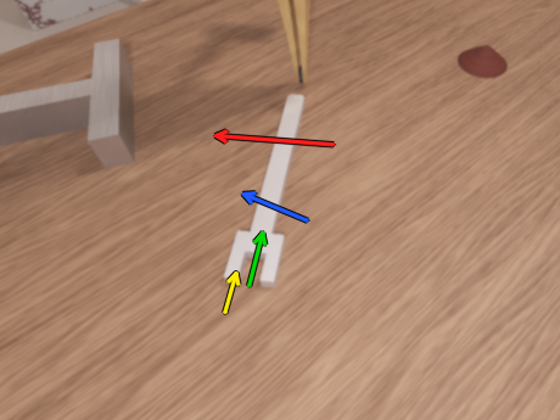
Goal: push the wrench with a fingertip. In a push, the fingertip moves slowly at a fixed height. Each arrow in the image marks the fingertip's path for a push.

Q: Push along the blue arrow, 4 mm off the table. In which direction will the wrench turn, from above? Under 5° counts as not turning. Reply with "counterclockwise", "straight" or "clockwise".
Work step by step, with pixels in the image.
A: The push goes from [306, 220] to [243, 194].
In the image, it goes mostly left.
The center of mass is at [275, 182].
The push's line passes below the center of mass.
Pushing left, below the center of mass, turns it clockwise.
Answer: clockwise
